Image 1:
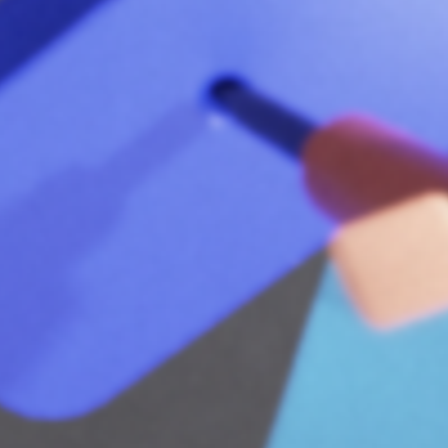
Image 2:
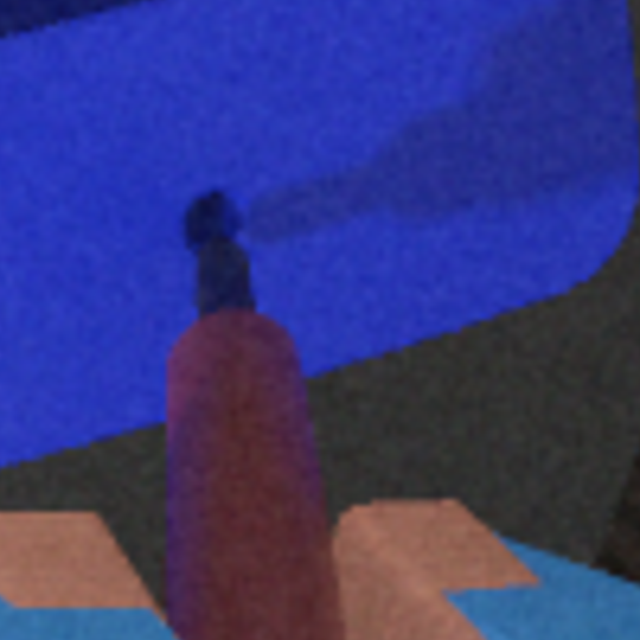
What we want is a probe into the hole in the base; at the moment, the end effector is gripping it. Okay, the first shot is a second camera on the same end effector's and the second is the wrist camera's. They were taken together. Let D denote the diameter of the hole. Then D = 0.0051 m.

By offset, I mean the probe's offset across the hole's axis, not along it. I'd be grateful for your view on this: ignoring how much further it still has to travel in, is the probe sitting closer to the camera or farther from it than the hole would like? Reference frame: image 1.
closer
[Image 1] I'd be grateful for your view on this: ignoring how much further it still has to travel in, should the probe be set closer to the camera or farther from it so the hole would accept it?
farther
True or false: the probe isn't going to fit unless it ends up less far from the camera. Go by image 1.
False
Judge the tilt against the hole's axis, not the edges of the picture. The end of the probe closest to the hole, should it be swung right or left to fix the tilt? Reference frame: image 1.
It should be swung right.
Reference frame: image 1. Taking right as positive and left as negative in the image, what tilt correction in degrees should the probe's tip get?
17.6°
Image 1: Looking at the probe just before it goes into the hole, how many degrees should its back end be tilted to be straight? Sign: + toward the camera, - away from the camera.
-7.0°
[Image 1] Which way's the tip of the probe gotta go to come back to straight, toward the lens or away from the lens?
Toward
